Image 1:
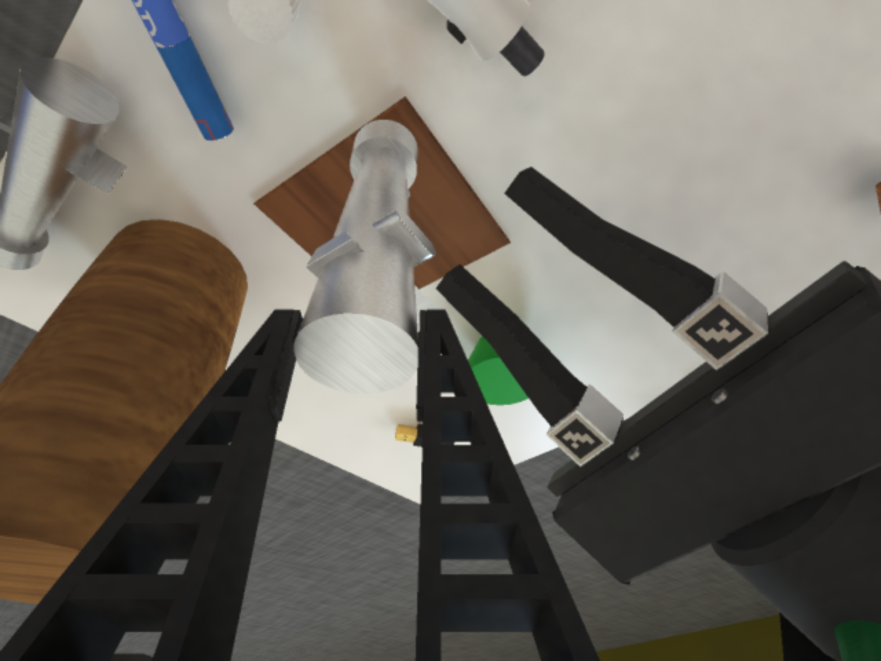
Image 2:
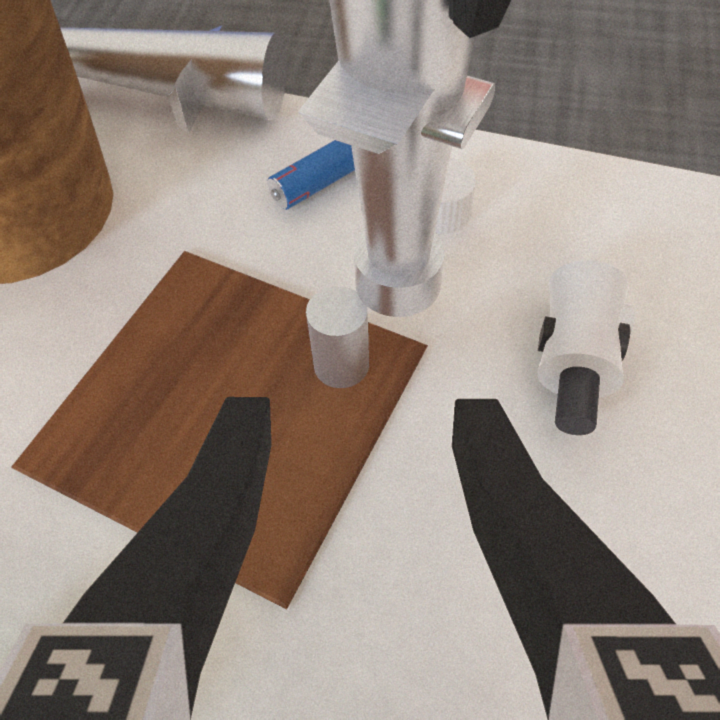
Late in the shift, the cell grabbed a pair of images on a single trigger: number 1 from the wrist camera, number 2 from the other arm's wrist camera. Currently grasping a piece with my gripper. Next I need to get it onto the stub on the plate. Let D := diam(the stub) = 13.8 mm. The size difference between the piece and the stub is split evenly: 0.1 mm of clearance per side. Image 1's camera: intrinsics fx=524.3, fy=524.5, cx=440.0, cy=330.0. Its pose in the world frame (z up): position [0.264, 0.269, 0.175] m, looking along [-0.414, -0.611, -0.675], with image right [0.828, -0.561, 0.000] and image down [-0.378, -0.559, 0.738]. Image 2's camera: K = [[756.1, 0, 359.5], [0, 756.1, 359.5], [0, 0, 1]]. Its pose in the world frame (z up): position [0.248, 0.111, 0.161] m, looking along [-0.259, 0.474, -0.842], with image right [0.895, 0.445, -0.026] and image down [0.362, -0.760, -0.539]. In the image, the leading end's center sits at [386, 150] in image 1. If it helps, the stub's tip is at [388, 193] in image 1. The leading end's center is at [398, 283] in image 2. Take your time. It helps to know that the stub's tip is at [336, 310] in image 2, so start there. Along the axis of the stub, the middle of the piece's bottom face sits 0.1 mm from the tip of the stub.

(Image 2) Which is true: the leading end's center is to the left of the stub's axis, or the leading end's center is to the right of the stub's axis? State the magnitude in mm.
14.0 mm right

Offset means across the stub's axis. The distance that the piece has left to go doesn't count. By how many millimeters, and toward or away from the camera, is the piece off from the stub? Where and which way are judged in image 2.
7.2 mm away from the camera.

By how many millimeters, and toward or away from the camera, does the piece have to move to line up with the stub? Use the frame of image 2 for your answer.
7.2 mm toward the camera.

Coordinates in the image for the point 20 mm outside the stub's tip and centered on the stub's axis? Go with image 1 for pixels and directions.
[384, 230]

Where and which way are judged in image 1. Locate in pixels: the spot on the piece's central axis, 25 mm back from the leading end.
[379, 195]

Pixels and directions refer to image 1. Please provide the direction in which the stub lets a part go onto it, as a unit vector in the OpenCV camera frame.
[0.00, -0.74, 0.67]

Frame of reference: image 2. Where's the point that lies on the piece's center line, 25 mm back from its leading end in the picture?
[400, 205]

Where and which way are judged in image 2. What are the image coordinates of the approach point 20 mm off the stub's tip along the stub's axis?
[331, 251]

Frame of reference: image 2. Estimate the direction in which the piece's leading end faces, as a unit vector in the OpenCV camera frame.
[0.03, 0.54, 0.84]

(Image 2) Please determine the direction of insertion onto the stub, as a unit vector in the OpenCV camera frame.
[0.03, 0.54, 0.84]

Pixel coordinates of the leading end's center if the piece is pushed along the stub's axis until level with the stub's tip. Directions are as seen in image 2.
[398, 283]

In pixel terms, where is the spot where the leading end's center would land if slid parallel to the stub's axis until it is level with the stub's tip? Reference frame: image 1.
[386, 149]
